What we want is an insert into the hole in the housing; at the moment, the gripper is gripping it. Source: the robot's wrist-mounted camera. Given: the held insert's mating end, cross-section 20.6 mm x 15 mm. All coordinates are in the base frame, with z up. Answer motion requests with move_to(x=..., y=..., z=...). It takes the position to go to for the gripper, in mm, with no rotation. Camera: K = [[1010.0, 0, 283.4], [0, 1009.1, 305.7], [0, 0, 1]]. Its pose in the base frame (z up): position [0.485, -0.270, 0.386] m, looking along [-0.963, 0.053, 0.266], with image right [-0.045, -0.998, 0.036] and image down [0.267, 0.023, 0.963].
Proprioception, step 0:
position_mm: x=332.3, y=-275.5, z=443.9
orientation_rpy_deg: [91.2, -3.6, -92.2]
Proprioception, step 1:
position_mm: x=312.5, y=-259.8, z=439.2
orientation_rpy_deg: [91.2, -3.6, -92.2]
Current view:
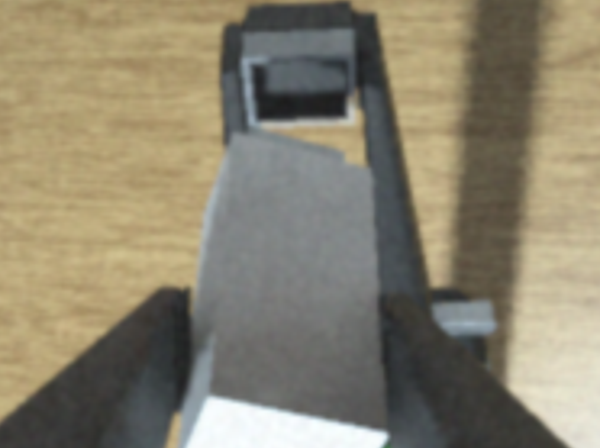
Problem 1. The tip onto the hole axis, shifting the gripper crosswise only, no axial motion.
move_to(x=311.7, y=-262.3, z=440.5)

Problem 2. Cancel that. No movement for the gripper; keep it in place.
move_to(x=312.5, y=-259.8, z=439.2)
